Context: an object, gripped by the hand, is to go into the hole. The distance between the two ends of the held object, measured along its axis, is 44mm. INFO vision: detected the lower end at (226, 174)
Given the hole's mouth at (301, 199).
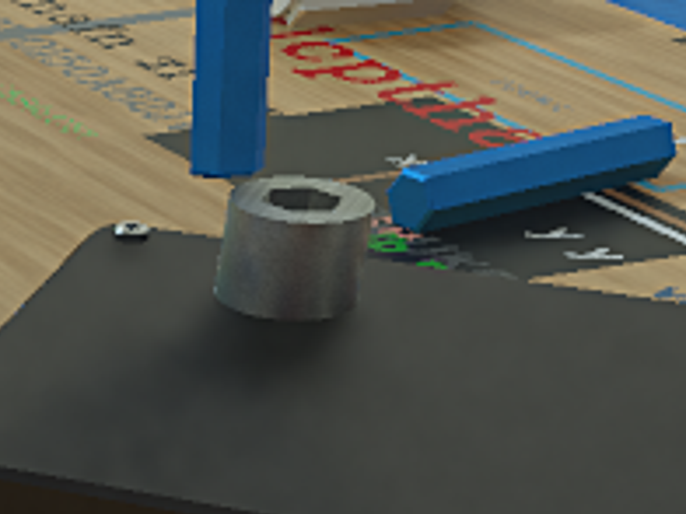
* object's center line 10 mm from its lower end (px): (230, 82)
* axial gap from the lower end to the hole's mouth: 0.9 mm
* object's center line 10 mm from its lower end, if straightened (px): (240, 86)
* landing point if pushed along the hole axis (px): (225, 182)

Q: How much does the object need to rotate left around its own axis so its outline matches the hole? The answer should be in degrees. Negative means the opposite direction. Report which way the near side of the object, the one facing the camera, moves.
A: -0.1

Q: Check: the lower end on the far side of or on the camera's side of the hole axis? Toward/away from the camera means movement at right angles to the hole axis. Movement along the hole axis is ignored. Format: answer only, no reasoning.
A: far side

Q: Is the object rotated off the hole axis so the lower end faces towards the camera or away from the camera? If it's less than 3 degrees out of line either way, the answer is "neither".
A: towards

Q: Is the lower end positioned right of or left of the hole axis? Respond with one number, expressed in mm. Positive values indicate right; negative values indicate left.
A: -8.6
